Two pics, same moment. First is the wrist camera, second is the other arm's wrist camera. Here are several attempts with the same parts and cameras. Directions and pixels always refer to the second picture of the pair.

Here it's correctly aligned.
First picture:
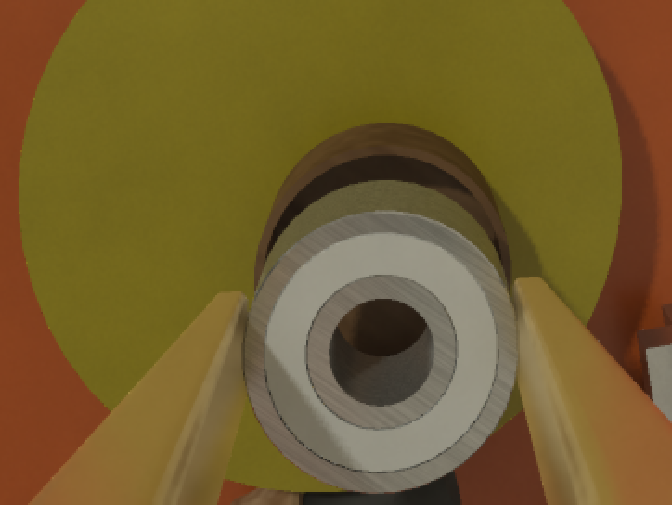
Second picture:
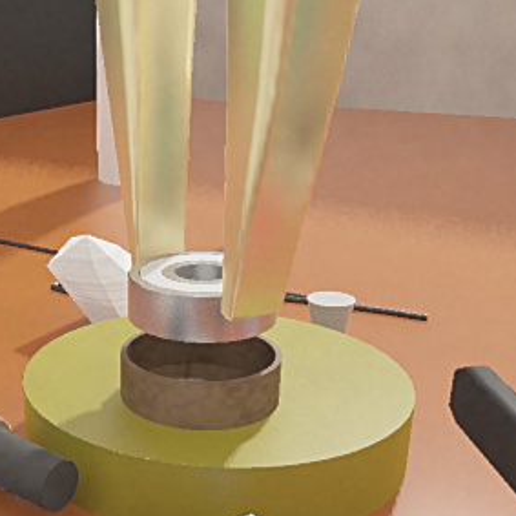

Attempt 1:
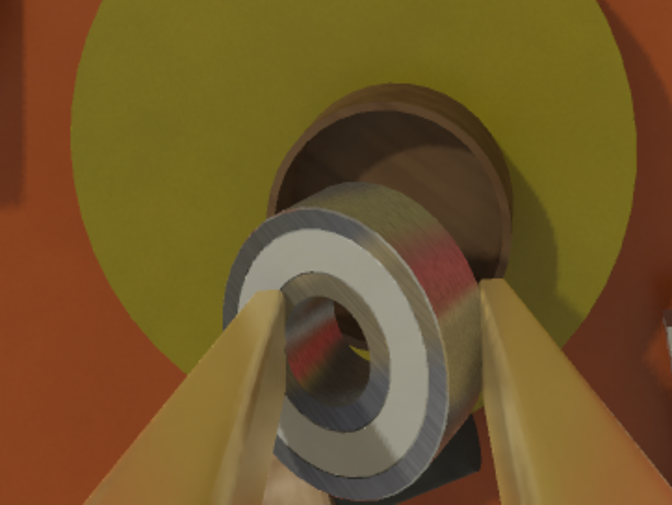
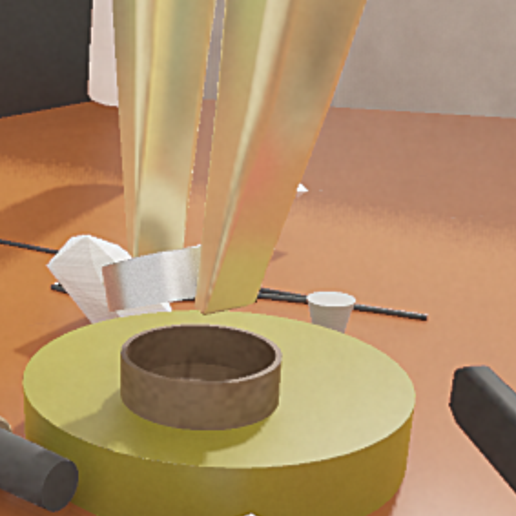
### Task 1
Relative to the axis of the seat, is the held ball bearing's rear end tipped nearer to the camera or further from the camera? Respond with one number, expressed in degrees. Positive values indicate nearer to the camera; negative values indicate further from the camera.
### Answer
-19

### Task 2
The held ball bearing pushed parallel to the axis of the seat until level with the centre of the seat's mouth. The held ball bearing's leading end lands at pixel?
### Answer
(180, 356)

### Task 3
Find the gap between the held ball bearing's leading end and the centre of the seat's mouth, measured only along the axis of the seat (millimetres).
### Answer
17.3 mm

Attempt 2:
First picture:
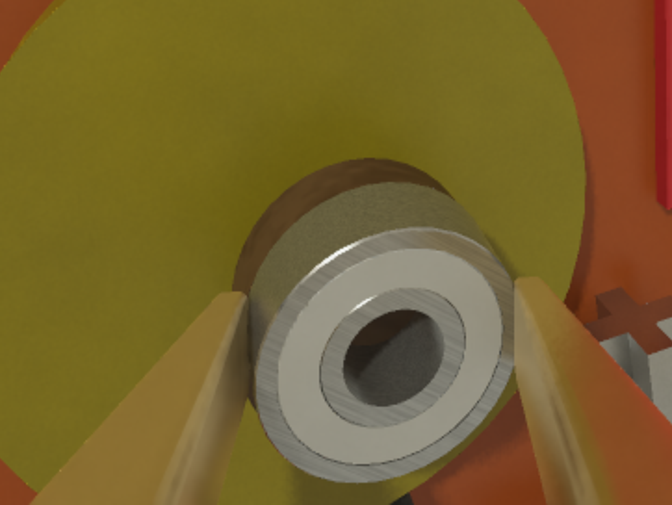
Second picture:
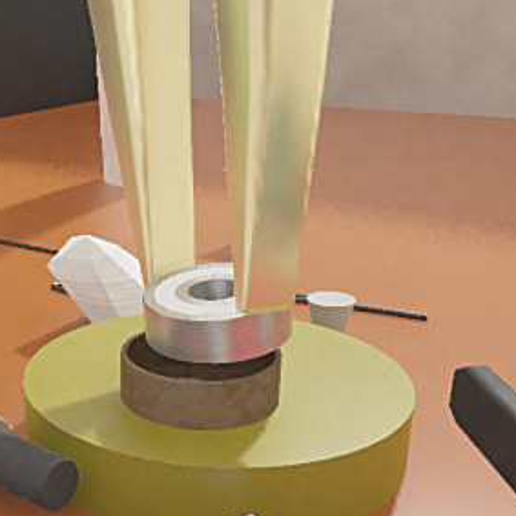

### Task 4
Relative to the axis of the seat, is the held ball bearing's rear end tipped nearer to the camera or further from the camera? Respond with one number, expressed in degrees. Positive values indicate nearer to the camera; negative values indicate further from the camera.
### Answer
4

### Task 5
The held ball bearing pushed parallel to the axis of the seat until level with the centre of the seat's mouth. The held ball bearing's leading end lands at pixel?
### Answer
(217, 345)

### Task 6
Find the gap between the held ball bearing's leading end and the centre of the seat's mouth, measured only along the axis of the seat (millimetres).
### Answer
4.8 mm
